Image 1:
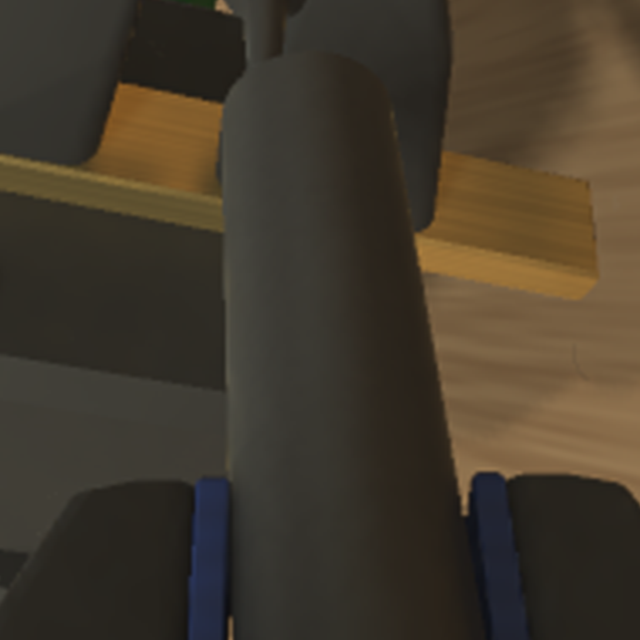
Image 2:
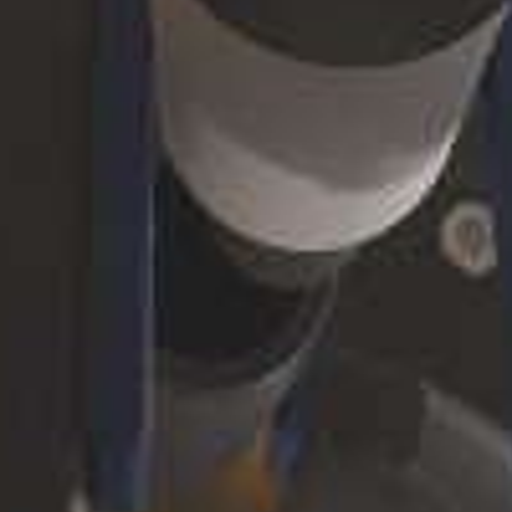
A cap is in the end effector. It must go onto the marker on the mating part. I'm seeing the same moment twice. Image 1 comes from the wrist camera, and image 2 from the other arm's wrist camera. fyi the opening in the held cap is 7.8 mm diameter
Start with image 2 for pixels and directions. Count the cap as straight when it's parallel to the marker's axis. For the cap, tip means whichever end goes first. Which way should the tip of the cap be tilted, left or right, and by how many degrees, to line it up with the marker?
Left, 2.4 degrees
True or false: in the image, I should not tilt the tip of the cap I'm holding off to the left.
False
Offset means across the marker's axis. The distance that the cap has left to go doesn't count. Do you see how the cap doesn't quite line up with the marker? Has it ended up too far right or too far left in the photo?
It's ended up too far left.
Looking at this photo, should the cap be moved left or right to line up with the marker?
It should be moved right.
